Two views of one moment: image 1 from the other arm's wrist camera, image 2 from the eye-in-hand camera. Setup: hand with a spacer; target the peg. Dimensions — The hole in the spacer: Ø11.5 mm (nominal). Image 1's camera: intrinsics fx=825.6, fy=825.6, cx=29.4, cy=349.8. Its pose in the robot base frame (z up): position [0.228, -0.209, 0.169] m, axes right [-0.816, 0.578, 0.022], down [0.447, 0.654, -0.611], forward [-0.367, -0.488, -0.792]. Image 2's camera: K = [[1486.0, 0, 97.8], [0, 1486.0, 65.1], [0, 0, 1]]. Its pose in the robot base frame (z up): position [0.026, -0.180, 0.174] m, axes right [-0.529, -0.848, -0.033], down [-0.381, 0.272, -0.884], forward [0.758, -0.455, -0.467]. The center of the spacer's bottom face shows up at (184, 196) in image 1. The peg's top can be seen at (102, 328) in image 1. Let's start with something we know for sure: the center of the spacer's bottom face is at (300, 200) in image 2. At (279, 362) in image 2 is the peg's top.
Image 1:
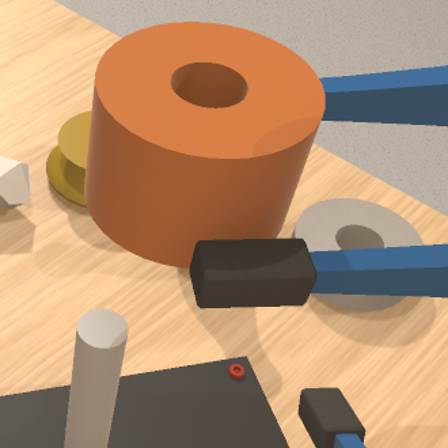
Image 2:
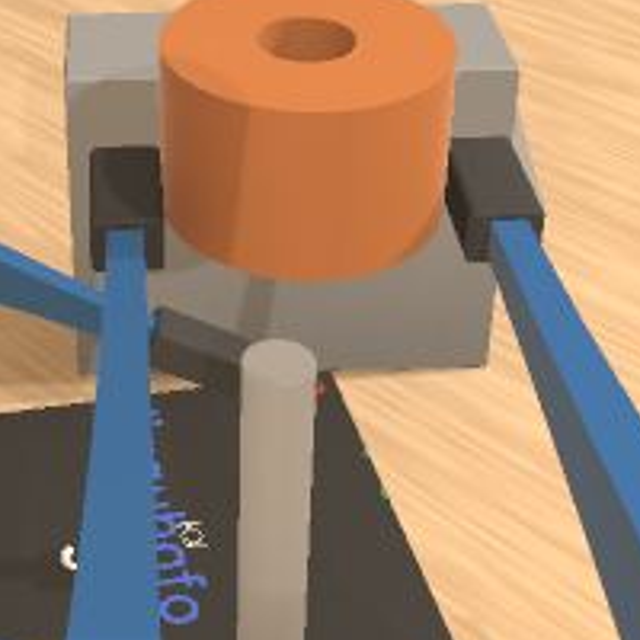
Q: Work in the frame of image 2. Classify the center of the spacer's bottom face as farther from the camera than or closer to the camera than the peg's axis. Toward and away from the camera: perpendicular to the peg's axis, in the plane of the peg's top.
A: closer
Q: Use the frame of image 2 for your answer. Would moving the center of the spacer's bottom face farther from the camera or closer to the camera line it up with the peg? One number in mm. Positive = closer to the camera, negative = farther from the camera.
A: -11
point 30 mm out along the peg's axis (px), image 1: (118, 217)
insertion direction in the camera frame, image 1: [-0.02, 0.61, 0.79]
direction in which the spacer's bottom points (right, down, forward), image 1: [-0.02, 0.61, 0.79]
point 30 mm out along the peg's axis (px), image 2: (284, 179)
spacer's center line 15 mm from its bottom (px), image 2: (304, 91)
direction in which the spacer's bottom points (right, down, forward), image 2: [0.03, 0.88, 0.47]
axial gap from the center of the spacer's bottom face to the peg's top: 34 mm
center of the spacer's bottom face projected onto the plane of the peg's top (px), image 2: (292, 415)
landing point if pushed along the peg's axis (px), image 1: (155, 324)
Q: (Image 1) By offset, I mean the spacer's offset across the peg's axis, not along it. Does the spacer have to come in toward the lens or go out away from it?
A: in
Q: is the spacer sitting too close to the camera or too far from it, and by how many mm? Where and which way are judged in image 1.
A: too far from the camera, 4 mm
